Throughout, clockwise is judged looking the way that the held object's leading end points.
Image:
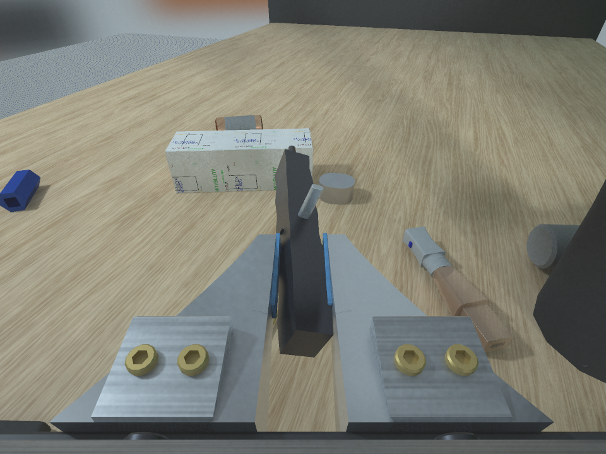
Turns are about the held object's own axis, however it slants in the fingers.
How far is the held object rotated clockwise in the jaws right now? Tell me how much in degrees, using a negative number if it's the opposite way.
20
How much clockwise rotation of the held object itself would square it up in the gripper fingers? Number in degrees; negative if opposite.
-20
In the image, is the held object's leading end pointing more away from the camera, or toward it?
away
